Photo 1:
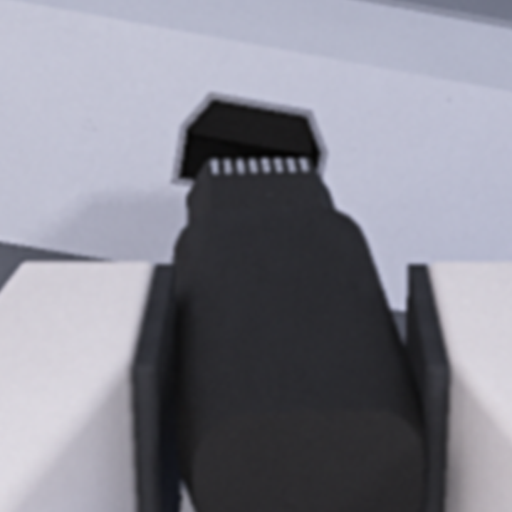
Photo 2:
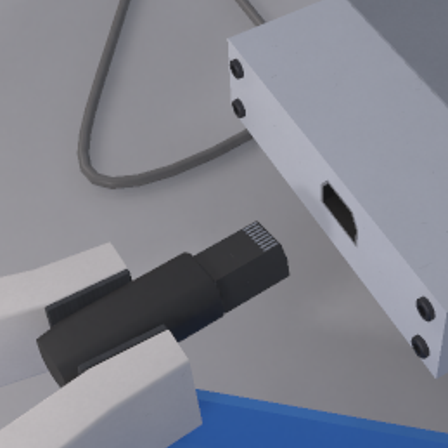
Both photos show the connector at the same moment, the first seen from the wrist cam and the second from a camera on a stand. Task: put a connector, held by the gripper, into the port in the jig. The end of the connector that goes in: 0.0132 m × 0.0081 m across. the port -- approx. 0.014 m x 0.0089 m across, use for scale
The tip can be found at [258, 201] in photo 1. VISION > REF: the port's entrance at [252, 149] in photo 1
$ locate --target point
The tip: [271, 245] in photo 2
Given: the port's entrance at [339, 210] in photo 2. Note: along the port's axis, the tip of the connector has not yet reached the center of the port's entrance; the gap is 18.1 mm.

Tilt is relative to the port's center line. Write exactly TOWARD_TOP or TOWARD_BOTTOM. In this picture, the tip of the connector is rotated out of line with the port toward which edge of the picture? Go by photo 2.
TOWARD_TOP

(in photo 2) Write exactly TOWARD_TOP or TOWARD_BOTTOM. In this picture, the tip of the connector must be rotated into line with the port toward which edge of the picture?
TOWARD_BOTTOM

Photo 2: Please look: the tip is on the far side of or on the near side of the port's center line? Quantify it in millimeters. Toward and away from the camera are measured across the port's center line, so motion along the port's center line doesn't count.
Near side, 1.0 mm

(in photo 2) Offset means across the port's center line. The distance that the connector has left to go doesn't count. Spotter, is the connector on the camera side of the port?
Yes

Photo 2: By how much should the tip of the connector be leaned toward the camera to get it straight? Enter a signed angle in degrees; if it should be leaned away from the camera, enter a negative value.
3°

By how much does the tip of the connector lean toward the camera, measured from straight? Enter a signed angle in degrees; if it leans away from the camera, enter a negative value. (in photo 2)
-3°

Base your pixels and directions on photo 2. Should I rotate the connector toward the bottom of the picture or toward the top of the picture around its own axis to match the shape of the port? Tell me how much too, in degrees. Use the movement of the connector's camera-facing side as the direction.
Down, 10 degrees

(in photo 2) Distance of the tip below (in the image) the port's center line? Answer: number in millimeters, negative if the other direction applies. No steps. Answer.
0.4

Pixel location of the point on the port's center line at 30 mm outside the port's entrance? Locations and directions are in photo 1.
[244, 251]

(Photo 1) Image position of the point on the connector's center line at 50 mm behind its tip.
[305, 462]

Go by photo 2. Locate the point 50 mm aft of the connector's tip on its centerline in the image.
[64, 363]

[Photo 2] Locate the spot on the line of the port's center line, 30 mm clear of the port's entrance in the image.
[221, 267]

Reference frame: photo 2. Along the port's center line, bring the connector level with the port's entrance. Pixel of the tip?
[341, 211]

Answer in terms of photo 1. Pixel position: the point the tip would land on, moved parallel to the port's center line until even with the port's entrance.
[262, 144]

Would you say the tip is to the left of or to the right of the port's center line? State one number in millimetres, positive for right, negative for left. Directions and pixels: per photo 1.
0.9

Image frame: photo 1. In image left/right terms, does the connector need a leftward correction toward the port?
Yes
